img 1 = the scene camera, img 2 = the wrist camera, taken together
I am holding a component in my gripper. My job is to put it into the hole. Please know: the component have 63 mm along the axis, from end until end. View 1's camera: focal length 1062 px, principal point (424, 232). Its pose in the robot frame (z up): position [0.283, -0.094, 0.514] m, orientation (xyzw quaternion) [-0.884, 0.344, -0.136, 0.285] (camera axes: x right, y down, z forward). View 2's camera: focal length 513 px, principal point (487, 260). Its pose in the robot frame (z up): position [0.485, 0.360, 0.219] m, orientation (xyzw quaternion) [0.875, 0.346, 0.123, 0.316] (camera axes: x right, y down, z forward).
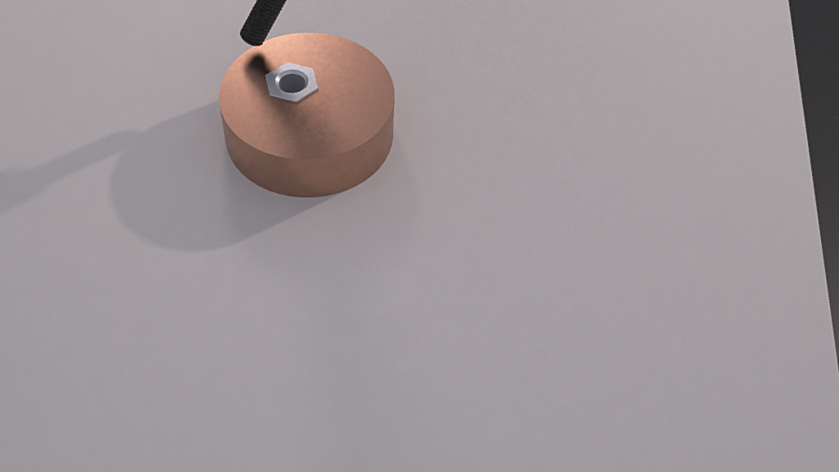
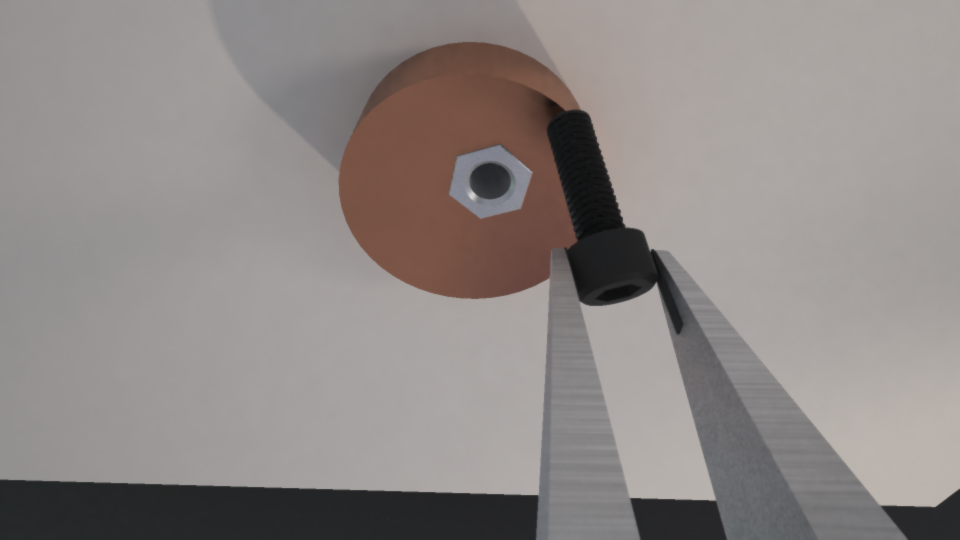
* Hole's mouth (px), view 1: (291, 81)
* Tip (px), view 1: (251, 38)
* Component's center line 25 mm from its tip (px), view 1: (267, 7)
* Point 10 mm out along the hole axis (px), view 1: (291, 69)
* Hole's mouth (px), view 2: (490, 184)
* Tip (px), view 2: (568, 123)
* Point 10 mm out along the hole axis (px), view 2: (490, 198)
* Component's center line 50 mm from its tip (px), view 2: (606, 253)
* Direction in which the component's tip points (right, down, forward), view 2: [-0.18, -0.90, 0.39]
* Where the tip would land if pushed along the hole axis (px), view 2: (565, 114)
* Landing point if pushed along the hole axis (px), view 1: (252, 47)
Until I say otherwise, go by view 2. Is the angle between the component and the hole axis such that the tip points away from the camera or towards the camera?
Towards
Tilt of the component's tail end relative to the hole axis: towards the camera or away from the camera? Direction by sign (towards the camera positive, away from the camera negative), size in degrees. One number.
-28
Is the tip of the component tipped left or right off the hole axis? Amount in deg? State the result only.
Left, 6 deg
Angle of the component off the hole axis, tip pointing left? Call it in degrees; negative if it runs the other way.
6
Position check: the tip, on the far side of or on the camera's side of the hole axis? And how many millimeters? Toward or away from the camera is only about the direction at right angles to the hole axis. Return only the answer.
Camera's side, 24.4 mm
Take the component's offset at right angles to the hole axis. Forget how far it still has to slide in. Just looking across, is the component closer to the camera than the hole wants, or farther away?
closer
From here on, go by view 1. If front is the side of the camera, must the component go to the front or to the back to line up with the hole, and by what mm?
To the front, 32.4 mm.
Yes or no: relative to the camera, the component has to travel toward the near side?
Yes
